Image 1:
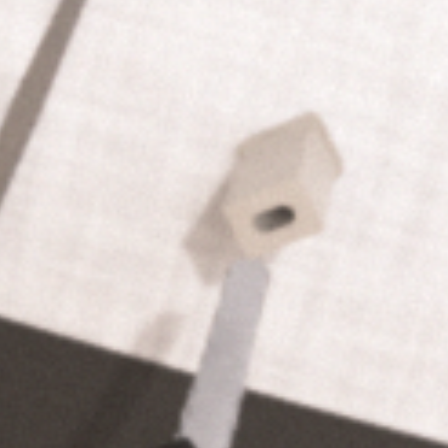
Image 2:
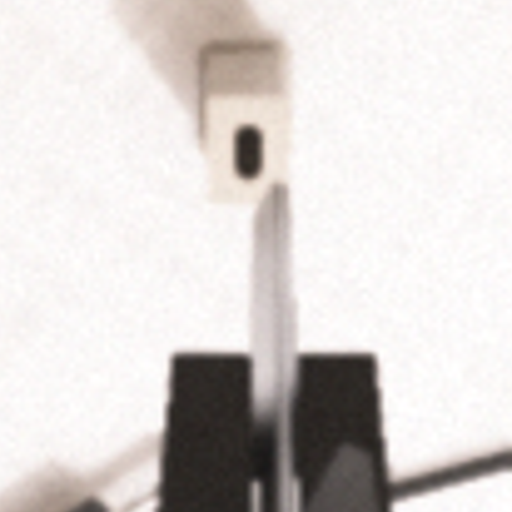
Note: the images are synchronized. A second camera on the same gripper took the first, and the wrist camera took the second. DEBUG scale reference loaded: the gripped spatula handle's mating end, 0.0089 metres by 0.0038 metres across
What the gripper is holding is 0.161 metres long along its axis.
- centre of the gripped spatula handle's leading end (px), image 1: (251, 264)
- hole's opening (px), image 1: (273, 219)
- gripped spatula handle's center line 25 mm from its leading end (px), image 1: (234, 325)
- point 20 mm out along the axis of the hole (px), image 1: (263, 258)
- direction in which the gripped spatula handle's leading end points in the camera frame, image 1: [0.18, -0.38, 0.91]
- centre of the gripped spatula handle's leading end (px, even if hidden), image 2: (270, 200)
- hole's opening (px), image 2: (248, 152)
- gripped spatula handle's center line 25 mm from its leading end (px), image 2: (271, 250)
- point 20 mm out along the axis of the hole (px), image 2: (249, 184)
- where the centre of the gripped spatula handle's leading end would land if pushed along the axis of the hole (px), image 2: (266, 152)
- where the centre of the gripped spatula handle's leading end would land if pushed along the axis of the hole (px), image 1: (268, 207)

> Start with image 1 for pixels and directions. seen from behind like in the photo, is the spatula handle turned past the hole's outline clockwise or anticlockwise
clockwise

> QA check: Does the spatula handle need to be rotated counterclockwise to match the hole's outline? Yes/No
Yes

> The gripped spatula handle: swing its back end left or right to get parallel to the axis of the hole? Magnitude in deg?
1° left

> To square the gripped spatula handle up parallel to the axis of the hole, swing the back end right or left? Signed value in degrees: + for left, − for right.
1

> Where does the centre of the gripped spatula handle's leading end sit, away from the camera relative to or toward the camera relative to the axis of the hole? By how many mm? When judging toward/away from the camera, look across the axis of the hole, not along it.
2 mm toward

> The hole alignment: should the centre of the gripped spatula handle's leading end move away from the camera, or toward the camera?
away

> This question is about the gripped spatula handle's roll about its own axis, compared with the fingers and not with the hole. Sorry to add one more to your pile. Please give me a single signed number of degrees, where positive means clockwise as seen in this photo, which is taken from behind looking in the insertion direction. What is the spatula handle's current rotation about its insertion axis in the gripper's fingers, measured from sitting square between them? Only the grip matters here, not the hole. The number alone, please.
27
